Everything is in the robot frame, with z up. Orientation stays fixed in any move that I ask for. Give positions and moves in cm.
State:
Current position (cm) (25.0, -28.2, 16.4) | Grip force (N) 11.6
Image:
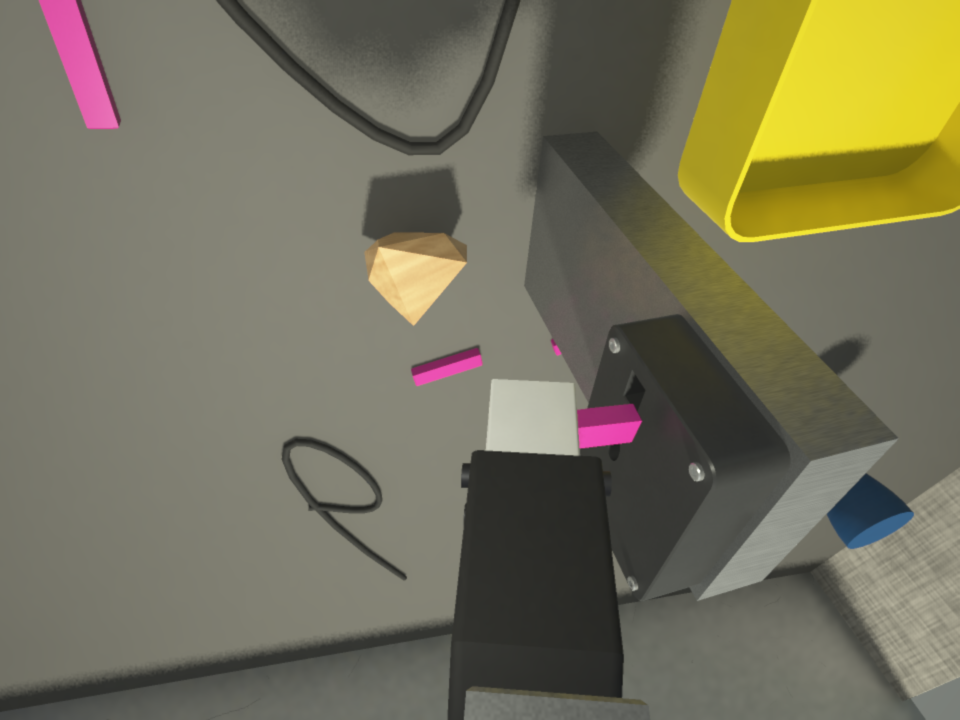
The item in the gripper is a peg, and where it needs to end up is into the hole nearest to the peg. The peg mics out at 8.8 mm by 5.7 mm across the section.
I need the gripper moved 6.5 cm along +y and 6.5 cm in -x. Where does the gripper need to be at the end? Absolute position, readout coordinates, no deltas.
(18.5, -21.7, 16.4)
